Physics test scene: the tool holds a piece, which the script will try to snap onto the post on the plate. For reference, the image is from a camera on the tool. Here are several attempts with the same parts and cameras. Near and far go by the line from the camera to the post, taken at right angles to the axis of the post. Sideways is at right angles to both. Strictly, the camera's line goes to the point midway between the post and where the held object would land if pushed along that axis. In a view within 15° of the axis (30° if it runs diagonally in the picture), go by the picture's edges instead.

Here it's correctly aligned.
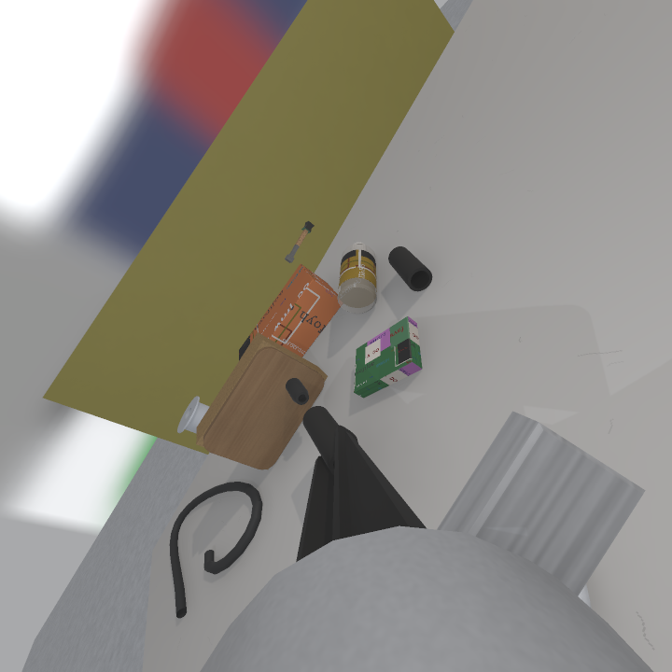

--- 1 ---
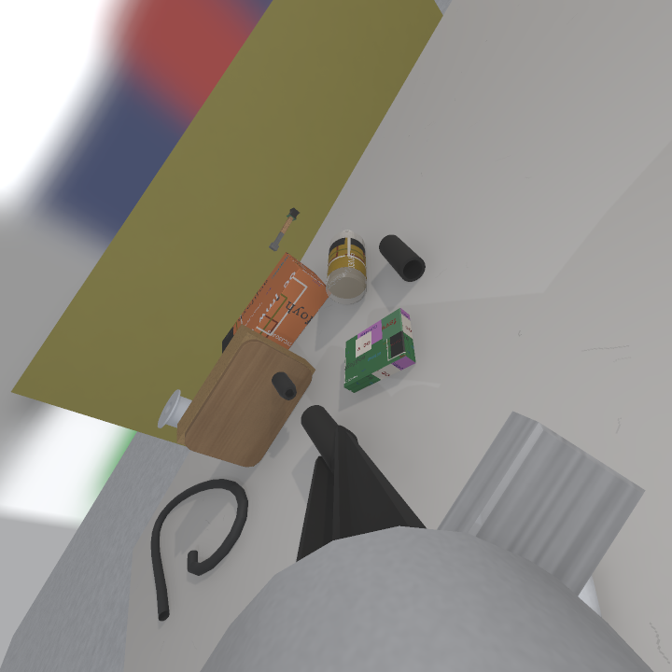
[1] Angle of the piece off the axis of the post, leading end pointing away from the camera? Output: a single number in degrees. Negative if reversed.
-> 0
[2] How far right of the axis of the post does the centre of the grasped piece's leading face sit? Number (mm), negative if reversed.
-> 3
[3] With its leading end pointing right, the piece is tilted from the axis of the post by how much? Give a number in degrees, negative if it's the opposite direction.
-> 0
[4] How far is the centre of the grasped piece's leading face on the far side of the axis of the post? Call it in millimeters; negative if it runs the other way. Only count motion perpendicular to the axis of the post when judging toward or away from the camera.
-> 8
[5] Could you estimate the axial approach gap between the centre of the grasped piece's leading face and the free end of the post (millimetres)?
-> 23 mm

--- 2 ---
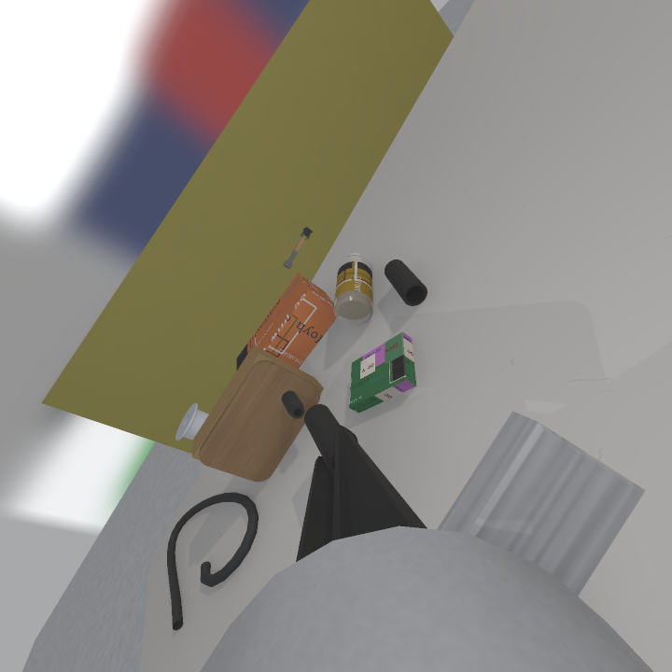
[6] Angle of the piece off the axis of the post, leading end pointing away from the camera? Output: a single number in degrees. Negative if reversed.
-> -1
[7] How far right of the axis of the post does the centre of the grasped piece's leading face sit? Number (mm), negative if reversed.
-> 8
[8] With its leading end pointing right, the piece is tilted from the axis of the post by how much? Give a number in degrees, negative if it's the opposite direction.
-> 2
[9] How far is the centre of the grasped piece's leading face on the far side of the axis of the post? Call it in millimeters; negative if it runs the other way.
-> -7
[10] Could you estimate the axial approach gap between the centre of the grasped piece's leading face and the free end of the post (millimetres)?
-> 27 mm

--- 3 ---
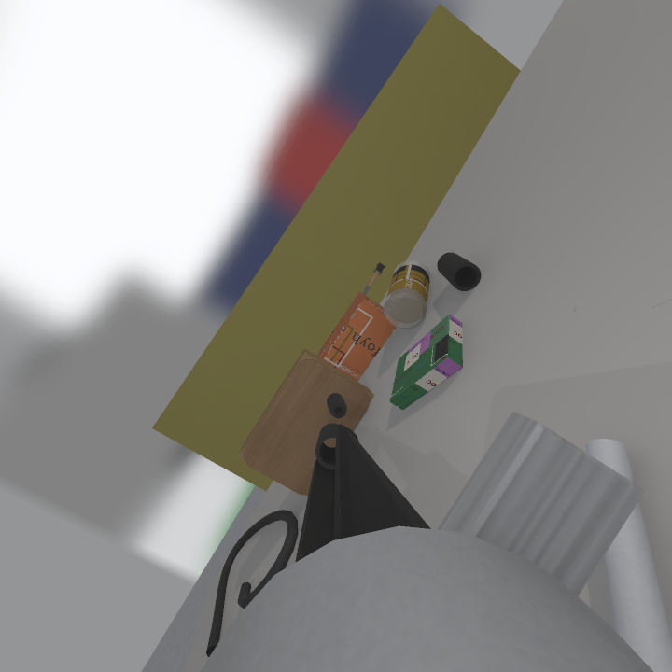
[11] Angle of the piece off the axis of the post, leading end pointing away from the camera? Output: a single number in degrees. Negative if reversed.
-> 14
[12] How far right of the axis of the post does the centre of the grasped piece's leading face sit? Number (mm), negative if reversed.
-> -8
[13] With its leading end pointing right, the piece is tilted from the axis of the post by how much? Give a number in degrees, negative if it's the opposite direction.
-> 1
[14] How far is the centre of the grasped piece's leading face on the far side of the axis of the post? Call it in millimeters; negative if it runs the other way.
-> 11
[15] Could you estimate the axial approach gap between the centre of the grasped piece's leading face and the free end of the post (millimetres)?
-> 7 mm

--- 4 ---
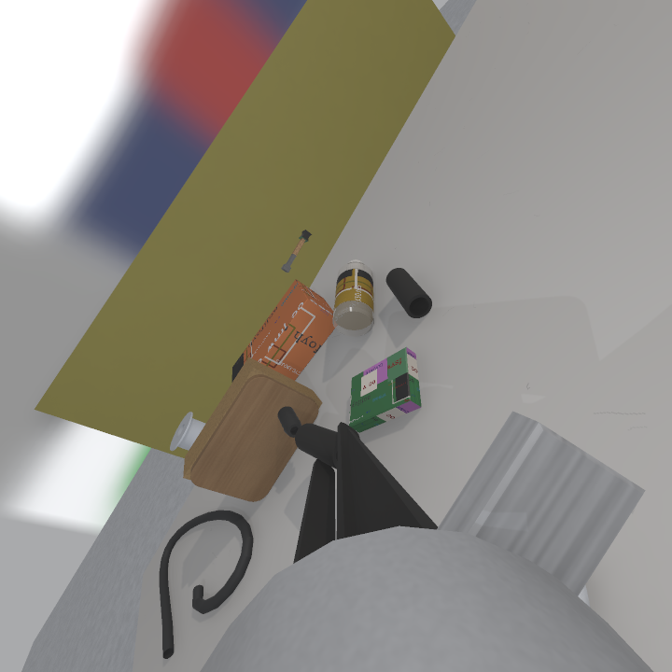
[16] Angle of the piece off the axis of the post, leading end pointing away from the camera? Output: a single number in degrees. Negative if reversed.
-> 13
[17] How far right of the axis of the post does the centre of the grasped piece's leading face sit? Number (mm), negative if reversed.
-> 5
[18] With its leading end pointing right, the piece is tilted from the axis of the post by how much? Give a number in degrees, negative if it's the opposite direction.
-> -16
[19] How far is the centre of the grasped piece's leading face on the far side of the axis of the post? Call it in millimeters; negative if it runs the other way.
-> -3
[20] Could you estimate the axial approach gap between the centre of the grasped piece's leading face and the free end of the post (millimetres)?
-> 16 mm

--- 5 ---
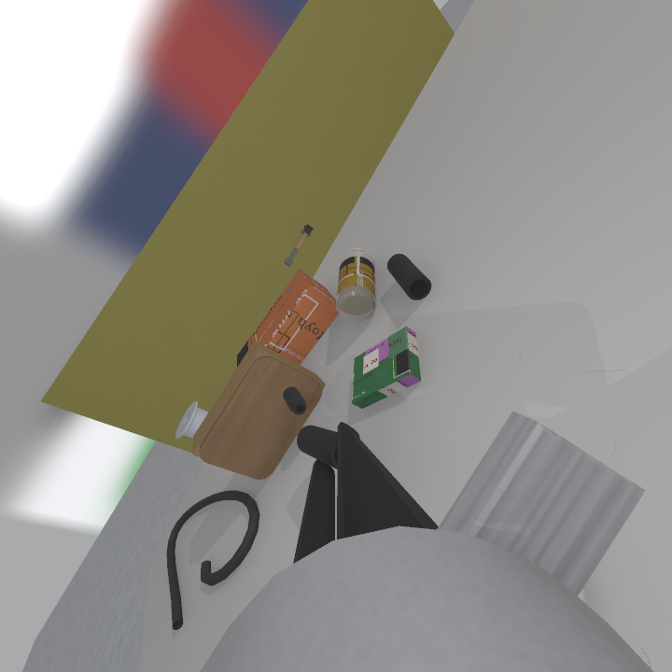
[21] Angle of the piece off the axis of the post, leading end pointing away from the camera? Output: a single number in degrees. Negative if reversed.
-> 16
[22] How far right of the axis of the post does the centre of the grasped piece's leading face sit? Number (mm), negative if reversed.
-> -4
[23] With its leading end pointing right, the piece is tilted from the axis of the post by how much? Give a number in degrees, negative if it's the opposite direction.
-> -15
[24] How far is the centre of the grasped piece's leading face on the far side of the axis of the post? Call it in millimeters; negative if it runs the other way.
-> 5
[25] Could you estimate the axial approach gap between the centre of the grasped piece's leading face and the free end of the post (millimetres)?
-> 26 mm

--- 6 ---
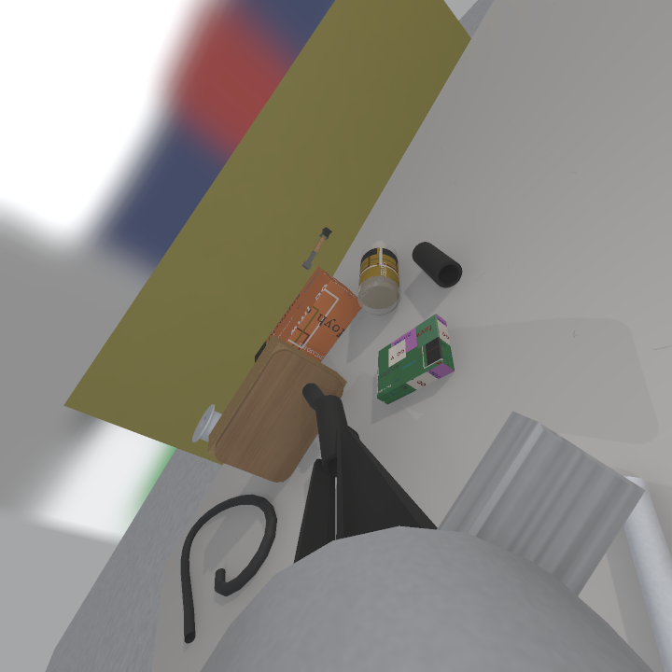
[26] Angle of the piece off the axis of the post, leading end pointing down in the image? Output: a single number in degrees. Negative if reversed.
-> -14
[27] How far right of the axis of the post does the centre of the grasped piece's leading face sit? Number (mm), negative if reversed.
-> 2
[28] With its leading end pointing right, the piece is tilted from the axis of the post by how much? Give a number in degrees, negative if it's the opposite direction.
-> 11
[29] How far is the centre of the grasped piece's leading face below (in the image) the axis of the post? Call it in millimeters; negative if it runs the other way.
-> -3
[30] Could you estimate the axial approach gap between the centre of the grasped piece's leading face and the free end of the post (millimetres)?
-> 10 mm

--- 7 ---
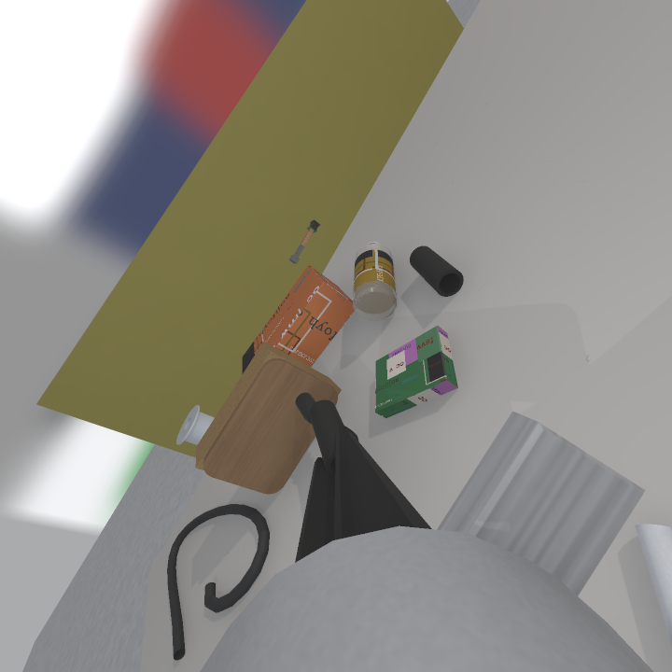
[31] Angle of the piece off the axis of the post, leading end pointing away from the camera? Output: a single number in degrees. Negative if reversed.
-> -2
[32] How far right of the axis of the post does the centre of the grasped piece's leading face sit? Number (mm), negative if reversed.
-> 5
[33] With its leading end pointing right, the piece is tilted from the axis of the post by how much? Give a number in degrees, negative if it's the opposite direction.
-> 9
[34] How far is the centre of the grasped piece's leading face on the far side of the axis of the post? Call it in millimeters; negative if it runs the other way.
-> -1
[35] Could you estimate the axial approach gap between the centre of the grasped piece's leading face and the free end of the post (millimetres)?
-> 1 mm
